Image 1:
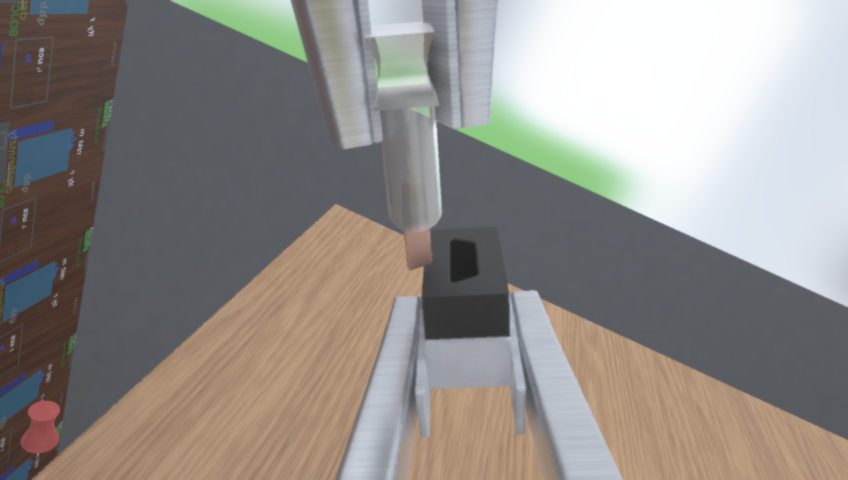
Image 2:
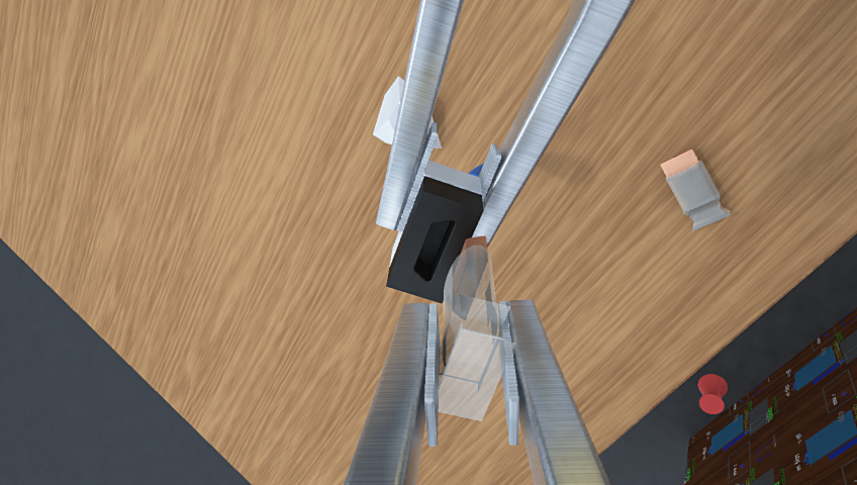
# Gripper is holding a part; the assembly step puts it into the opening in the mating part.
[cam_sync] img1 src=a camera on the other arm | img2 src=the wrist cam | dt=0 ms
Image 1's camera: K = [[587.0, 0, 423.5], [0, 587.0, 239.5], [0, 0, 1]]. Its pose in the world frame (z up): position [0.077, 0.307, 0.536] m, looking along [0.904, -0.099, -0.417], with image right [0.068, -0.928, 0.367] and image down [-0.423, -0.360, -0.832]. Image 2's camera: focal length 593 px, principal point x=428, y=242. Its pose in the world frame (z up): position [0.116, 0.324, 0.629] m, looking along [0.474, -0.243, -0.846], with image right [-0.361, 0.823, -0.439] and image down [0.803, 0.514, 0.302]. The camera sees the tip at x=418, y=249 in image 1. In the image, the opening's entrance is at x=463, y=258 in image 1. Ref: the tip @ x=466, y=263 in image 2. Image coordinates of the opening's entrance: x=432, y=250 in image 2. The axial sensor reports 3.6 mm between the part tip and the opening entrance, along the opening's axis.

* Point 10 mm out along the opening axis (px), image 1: x=461, y=219
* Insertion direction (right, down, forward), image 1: [0.08, 0.91, 0.42]
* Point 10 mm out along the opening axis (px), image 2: x=431, y=268
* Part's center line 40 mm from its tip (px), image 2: x=470, y=351
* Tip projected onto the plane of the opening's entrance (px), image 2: x=466, y=257
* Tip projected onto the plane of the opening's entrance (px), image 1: x=419, y=262
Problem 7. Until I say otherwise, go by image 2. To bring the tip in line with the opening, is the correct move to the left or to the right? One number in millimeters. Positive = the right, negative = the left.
-10.1
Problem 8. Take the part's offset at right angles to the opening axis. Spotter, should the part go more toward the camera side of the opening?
Yes
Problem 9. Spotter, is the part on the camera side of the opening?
No
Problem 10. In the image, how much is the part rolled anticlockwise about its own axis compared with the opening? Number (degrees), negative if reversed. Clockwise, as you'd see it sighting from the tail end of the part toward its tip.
+4
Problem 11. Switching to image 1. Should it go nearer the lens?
No
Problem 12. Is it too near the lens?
Yes
